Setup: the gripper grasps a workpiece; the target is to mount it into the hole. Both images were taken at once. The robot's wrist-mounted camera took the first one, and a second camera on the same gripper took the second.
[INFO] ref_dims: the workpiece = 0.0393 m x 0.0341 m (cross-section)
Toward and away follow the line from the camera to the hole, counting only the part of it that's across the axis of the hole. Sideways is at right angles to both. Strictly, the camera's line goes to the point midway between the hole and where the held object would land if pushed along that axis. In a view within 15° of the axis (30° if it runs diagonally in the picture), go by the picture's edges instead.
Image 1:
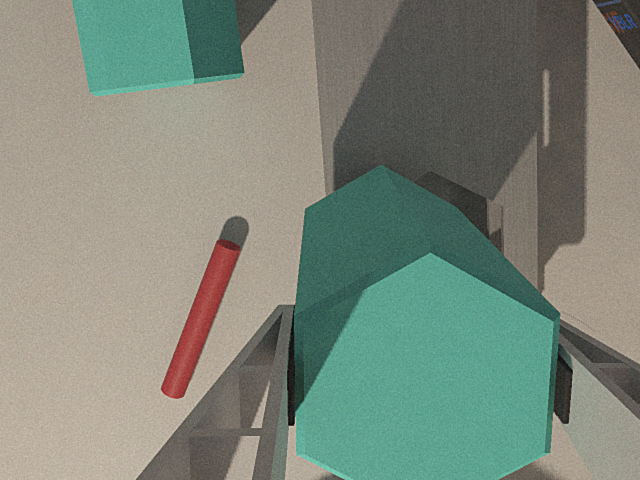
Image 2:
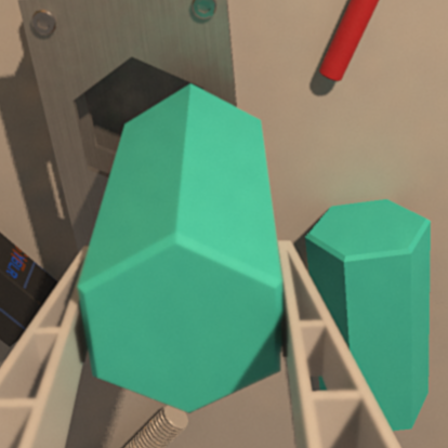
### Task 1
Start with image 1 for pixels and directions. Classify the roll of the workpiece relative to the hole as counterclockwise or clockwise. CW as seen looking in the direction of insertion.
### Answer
Clockwise
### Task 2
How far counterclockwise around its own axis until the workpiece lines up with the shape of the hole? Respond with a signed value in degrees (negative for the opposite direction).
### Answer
3.8
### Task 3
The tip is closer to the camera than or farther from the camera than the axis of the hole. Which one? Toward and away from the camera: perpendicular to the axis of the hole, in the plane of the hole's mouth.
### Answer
Closer
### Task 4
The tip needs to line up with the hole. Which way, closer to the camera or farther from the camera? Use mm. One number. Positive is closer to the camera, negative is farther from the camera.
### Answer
-9.1
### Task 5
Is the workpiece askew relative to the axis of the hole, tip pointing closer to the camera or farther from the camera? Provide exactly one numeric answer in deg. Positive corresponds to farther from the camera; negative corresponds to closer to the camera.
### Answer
0.0
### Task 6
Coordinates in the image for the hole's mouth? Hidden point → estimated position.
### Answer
(433, 251)
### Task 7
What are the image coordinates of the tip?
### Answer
(379, 249)
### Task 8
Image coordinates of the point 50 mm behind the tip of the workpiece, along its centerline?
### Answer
(404, 324)
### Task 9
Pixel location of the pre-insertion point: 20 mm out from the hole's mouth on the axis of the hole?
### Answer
(447, 274)
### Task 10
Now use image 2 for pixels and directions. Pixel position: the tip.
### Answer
(195, 156)
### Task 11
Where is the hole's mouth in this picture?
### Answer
(143, 130)
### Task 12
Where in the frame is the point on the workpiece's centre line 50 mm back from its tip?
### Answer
(188, 258)
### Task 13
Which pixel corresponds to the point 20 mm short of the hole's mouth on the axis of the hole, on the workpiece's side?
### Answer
(136, 161)
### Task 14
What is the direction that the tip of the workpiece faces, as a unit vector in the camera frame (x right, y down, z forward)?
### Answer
[0.00, -0.54, 0.84]
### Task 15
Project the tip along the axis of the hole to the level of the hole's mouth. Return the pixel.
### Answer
(196, 140)
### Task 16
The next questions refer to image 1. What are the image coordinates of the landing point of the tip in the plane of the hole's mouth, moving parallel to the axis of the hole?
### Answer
(376, 238)
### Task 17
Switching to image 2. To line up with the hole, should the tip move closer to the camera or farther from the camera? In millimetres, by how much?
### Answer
Closer, 0.4 mm
